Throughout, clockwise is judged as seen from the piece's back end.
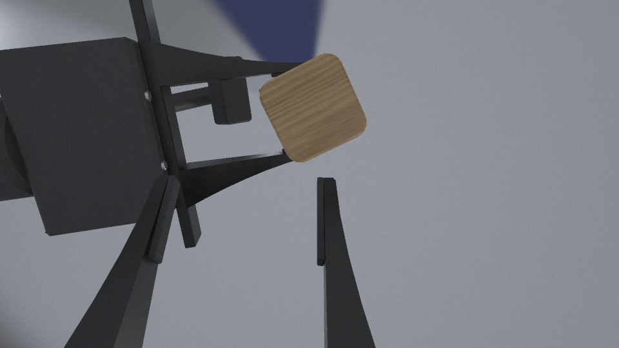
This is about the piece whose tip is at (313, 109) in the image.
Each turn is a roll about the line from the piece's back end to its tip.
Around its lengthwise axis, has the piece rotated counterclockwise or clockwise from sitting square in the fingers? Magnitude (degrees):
clockwise, 18.8 degrees
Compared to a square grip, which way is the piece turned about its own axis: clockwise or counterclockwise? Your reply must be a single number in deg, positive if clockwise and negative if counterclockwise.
+18.8
